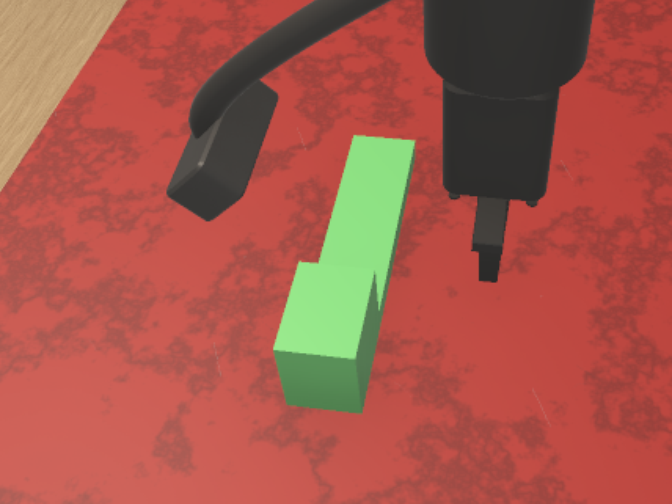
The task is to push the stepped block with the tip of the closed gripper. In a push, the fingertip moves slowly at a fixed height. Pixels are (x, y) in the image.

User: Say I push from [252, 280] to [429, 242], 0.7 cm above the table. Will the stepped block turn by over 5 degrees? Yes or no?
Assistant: Yes

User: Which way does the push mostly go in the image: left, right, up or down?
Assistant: right
